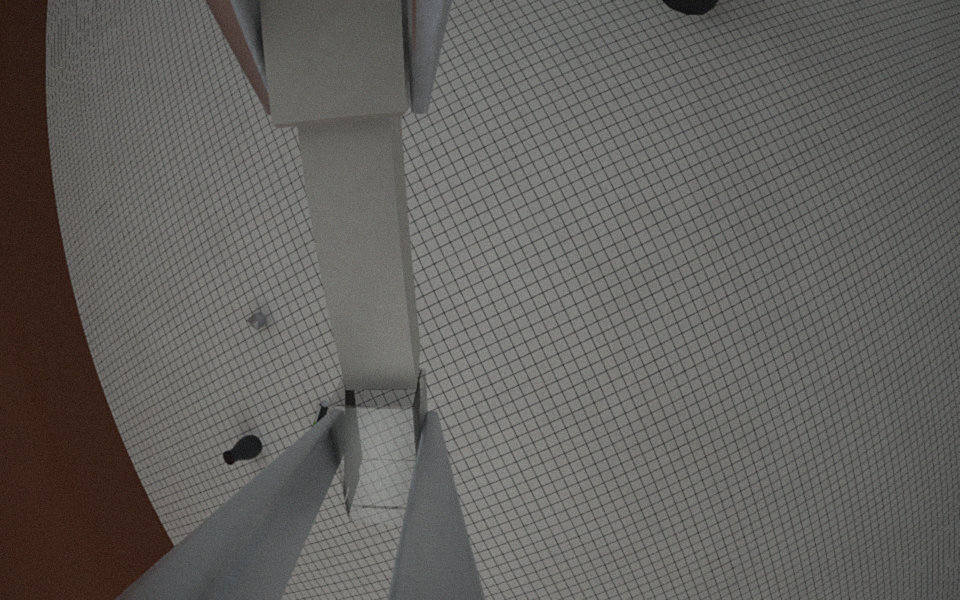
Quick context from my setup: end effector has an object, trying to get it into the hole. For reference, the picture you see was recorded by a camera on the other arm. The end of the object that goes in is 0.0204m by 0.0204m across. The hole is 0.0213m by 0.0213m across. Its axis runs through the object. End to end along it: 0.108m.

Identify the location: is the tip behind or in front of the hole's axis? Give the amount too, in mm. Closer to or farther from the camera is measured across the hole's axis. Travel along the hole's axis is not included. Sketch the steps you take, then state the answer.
Tip at [385, 369], hole at [379, 386]
Gap along the axis ≈ 2.5 mm
Pushed straight in, it lands at [386, 377]
Its miss has a component of 8.7 px away from the viewer
Scale that way ≈ 1.52 px/mm
Offset = 8.7 / 1.52 = 5.7 mm
=> behind, 5.7 mm
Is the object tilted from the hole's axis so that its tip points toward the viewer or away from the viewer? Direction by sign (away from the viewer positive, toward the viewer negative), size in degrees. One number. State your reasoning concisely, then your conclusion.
If it were straight, the object would be seen about 65° from end-on
It's seen about 52° from end-on
Its rear end leans 65 - 52 = 13° toward the viewer, so its tip points away from the viewer
=> 13
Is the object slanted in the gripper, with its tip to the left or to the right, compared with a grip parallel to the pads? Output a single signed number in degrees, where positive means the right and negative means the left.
5
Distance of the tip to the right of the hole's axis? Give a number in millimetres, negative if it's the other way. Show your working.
Tip at [385, 369], hole at [379, 386]
Gap along the axis ≈ 2.5 mm
Pushed straight in, it lands at [386, 377]
Its miss has a component of 7.2 px to the right
Scale that way ≈ 3.37 px/mm
Offset = 7.2 / 3.37 = 2.1 mm
=> 2.1
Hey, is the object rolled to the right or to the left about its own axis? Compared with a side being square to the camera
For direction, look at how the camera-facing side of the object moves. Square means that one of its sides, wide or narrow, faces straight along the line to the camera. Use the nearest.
left
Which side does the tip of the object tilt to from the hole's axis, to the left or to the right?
right
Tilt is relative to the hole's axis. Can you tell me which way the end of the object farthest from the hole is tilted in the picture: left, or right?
Left
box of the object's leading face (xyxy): [351, 351, 416, 390]
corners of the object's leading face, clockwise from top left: [360, 352], [416, 351], [413, 389], [351, 390]
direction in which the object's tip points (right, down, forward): [0.02, 0.86, 0.52]
